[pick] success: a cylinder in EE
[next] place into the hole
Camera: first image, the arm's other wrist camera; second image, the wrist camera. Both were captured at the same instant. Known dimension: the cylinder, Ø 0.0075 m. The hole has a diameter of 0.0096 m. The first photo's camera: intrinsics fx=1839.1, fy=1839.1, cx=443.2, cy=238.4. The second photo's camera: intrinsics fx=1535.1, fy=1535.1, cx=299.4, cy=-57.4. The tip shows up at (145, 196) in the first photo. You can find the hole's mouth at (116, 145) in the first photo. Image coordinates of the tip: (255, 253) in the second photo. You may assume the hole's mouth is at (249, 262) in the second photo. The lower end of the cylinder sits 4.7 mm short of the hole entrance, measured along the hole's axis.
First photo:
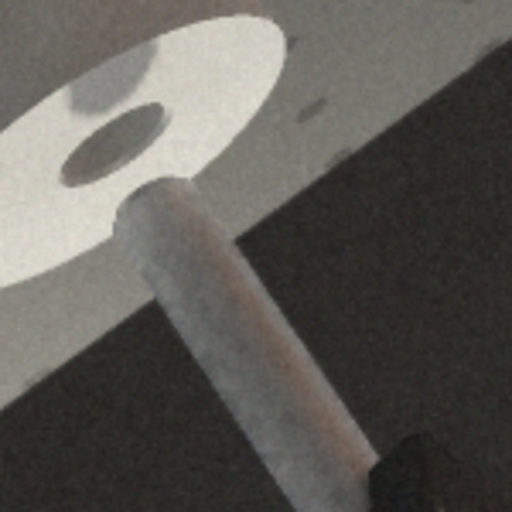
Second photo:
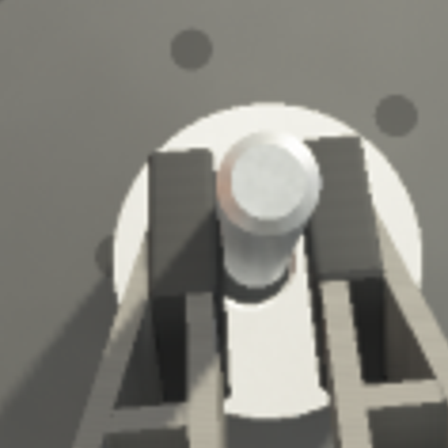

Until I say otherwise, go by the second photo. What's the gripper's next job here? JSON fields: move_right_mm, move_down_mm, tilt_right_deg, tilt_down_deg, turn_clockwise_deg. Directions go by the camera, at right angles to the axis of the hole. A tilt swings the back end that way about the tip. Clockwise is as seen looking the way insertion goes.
{"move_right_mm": -0.7, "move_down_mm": 0.5, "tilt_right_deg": -1, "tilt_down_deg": -2, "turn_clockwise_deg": 0}

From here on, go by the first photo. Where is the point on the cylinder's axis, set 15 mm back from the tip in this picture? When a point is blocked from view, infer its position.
(247, 349)

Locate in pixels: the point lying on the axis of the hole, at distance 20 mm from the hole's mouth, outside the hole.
(259, 345)

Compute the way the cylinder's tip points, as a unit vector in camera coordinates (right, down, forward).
[-0.56, -0.79, 0.23]

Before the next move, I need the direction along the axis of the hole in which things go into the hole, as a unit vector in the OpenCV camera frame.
[-0.59, -0.78, 0.20]

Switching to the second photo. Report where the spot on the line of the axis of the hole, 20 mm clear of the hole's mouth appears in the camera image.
(248, 241)

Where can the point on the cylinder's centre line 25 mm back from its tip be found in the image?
(259, 233)

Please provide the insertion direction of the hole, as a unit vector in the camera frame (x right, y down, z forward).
[-0.02, 0.30, 0.95]

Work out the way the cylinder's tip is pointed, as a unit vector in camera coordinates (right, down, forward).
[-0.04, 0.27, 0.96]

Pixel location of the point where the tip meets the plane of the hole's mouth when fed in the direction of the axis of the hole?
(256, 258)

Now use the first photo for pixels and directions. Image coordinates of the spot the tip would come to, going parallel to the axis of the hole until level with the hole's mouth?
(113, 150)
